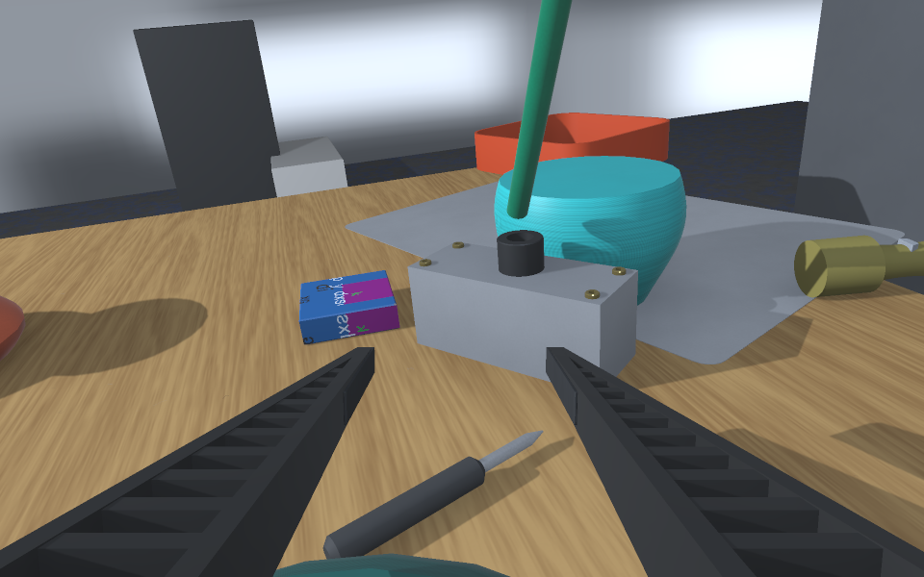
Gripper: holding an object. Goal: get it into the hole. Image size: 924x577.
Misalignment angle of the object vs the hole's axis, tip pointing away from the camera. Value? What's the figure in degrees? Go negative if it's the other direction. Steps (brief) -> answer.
If it were straight, the object would be seen about 74° from end-on
It's seen about 43° from end-on
Its back end leans 74 - 43 = 31° nearer to the camera, so its tip points further from the camera
=> 31

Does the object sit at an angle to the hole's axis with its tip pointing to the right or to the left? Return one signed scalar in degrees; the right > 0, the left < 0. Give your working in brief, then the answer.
Tip at (517, 211)
50 mm back along its center line: (536, 107)
If it were straight, that would be at (510, 78)
The difference has a component of 23.5 px to the right
At about 2.9 px/mm, that's 23.5 / 2.9 = 8.1 mm
Its back end leans asin(8.1 / 50) = 9° that way, so its tip points to the left
=> -9

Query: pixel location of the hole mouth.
(519, 237)

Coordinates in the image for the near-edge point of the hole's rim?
(520, 241)

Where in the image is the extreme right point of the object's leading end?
(527, 211)

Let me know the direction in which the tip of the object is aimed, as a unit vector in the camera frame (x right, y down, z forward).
[-0.05, 0.58, 0.81]

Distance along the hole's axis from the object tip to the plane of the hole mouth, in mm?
10.3 mm

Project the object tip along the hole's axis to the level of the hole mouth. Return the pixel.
(518, 235)

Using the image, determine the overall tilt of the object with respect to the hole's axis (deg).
32
